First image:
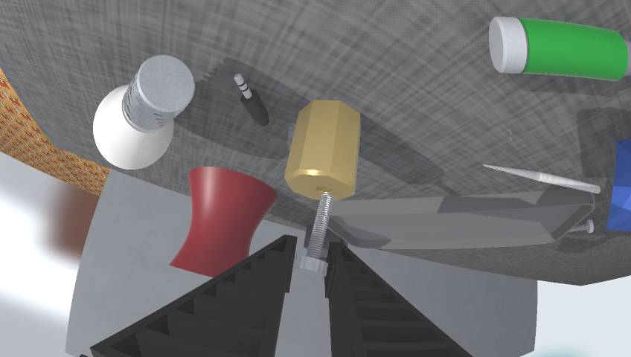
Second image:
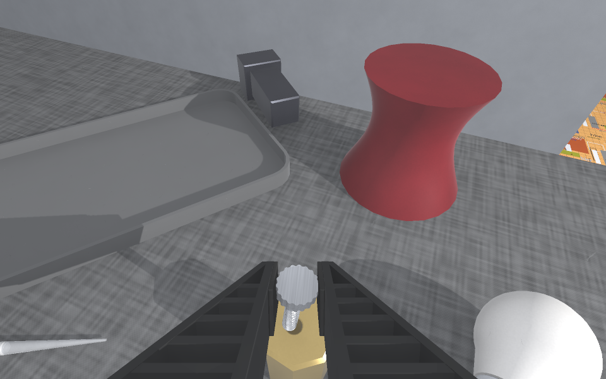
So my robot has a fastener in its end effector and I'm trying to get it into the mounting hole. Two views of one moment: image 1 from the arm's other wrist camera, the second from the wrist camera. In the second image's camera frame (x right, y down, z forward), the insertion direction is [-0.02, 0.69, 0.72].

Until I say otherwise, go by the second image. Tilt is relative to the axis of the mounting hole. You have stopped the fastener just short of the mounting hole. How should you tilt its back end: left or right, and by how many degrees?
Left, 5°
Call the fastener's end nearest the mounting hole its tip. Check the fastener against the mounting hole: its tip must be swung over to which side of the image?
Right
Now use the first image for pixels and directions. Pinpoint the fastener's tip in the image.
x=327, y=196
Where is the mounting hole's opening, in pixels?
x=324, y=189
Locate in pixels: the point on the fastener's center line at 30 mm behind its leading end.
x=311, y=262
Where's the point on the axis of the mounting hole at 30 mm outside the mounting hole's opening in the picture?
x=314, y=256
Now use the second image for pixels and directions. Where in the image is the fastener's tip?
x=289, y=323
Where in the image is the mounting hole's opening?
x=294, y=325
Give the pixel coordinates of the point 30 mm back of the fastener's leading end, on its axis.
x=296, y=289
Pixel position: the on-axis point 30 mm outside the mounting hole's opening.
x=294, y=291
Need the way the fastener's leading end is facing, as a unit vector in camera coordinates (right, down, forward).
[-0.11, 0.68, 0.72]
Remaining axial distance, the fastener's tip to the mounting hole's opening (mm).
3 mm
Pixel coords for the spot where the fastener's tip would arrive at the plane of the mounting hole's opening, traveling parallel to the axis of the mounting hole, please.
x=289, y=326
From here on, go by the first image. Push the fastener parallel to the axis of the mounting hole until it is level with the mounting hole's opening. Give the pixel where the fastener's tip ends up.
x=328, y=190
